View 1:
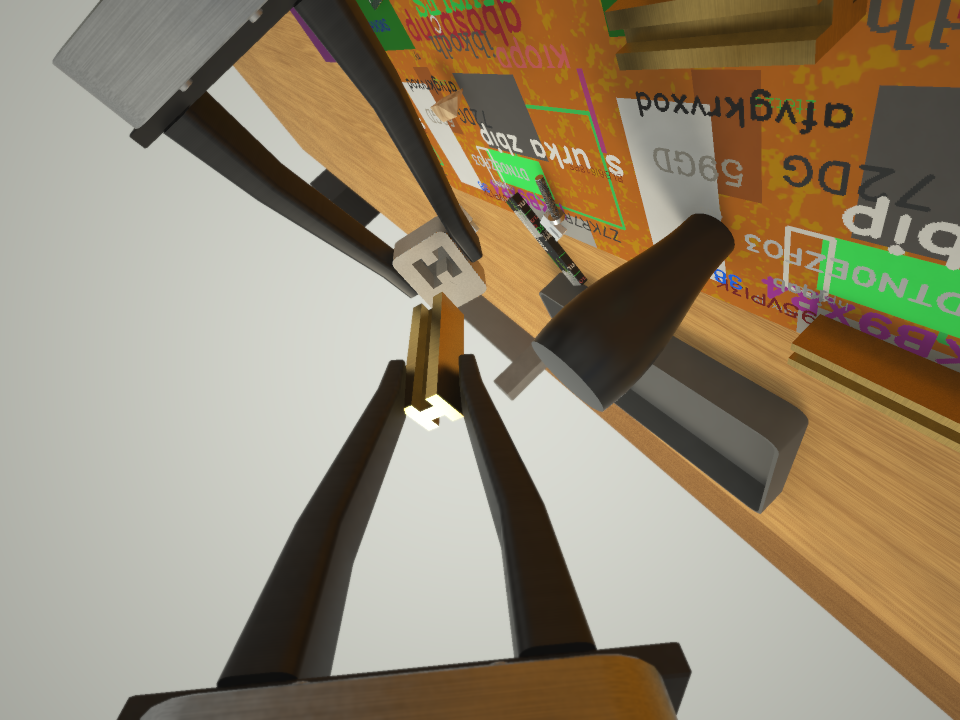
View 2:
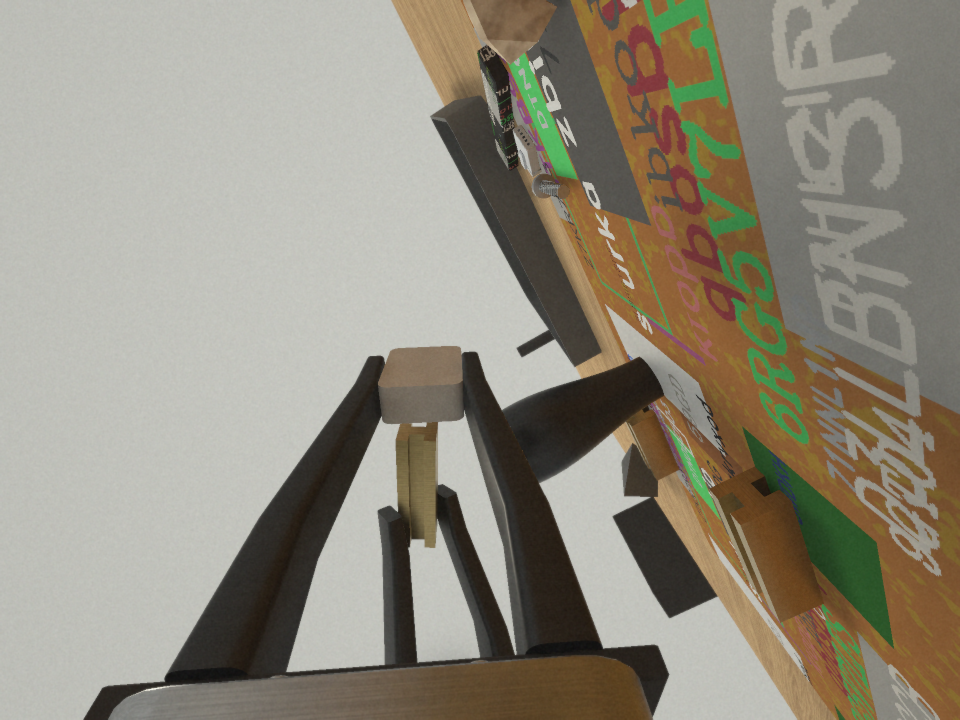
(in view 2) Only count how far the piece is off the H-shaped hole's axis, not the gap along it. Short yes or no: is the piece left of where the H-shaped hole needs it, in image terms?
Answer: Yes

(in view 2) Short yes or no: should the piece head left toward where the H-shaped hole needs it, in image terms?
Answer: No

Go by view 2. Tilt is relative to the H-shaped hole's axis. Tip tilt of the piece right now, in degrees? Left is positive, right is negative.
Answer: -3.7°

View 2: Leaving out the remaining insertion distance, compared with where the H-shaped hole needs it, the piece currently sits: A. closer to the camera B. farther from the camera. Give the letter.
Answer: B

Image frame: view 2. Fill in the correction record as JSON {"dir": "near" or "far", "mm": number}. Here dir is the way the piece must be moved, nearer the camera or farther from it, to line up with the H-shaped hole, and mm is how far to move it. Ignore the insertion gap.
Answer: {"dir": "near", "mm": 11.2}

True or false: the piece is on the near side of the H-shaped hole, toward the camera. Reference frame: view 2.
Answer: False
